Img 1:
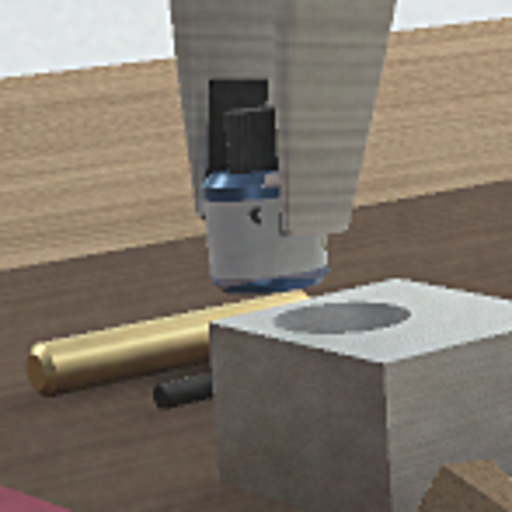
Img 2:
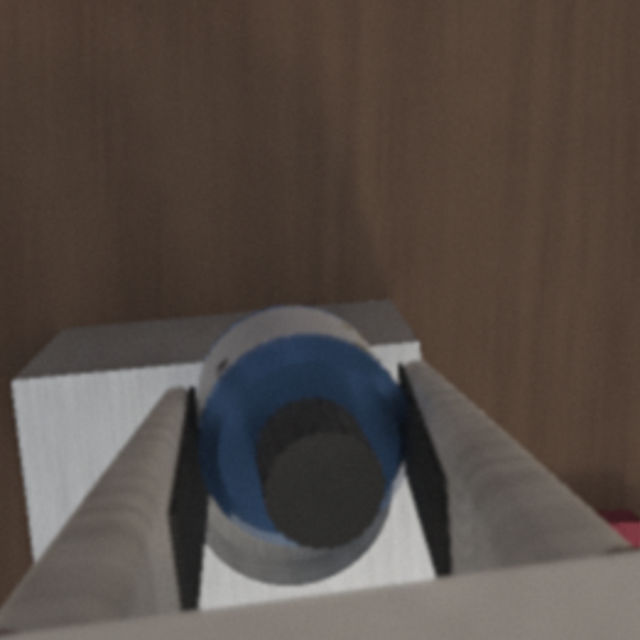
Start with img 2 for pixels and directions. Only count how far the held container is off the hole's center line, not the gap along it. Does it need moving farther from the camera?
Yes.

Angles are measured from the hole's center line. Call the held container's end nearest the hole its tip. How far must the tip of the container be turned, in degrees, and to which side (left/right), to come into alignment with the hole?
5 degrees, right

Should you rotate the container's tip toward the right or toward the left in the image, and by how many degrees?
Toward the right, 5°

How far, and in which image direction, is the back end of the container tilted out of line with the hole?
5° to the right
